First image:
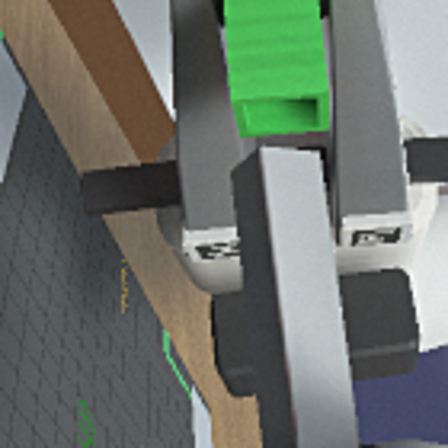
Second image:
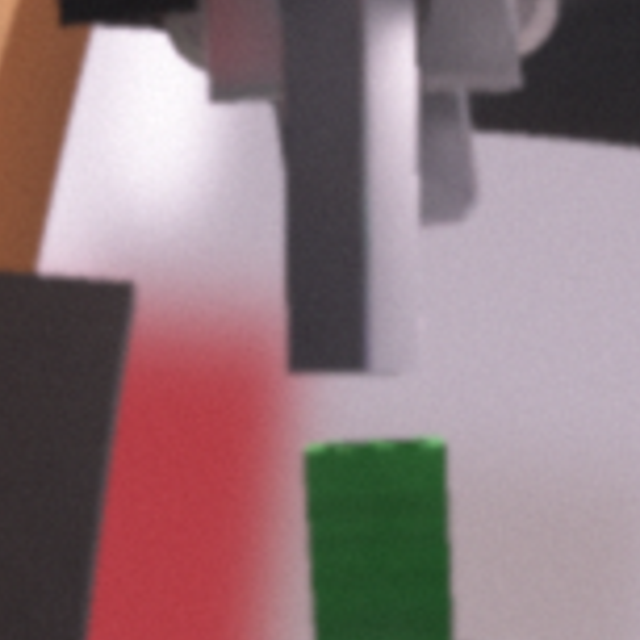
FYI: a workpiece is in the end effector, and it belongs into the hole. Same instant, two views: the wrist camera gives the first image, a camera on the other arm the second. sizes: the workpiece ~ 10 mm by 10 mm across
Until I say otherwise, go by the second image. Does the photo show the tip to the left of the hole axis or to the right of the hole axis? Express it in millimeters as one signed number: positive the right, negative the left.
-1.7
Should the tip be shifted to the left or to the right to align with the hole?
right
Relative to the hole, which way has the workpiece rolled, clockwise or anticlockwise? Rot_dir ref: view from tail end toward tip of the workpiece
clockwise
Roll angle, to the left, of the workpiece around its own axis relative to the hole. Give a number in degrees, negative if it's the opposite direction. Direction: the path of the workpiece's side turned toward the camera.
+32
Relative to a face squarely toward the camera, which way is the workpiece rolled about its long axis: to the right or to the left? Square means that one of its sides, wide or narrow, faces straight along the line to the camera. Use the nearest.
left
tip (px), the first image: (274,162)
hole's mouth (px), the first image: (282,115)
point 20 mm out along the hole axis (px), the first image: (293,245)
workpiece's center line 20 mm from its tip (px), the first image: (291,295)
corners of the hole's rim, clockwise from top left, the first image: (242,104), (318,96), (319,126), (248,133)
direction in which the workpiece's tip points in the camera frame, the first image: [-0.12, -0.99, 0.10]
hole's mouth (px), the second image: (375,443)
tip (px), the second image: (353,373)
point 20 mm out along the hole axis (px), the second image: (364,245)
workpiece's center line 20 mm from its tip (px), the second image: (351,176)
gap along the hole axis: 7.1 mm
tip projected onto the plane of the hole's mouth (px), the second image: (357,444)
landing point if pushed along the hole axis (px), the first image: (270,118)
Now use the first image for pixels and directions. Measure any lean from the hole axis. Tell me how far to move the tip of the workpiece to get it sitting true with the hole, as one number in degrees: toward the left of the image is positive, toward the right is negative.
-2°
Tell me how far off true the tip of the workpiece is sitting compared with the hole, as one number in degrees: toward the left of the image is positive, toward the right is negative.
2°
